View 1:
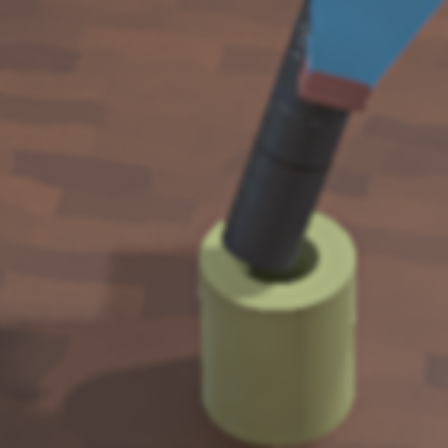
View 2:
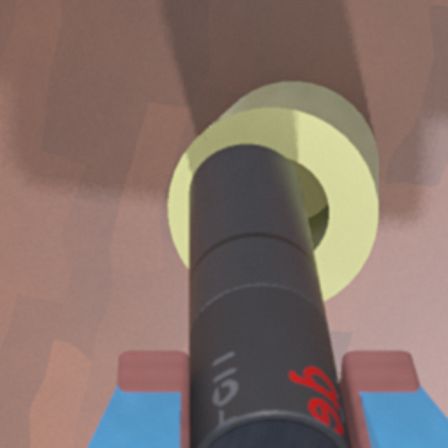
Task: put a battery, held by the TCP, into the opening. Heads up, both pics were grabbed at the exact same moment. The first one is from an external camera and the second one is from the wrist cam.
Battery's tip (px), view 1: (258, 249)
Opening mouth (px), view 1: (277, 256)
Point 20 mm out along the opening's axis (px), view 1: (277, 171)
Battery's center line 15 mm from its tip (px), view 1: (283, 178)
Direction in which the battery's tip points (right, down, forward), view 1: [-0.27, 0.80, 0.53]
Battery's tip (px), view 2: (245, 192)
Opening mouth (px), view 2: (271, 212)
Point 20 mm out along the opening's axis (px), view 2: (253, 251)
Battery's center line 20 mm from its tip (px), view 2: (253, 281)
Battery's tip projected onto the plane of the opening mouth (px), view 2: (249, 185)
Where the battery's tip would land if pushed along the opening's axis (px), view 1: (258, 268)

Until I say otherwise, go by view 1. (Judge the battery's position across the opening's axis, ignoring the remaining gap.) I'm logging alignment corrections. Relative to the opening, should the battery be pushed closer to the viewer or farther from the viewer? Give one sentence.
It should be pushed farther from the viewer.

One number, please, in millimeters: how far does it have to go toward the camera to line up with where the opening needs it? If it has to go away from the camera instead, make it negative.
-3.0 mm

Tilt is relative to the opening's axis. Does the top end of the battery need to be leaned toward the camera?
Yes

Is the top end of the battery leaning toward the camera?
No

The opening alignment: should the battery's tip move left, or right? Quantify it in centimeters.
0.34 cm right
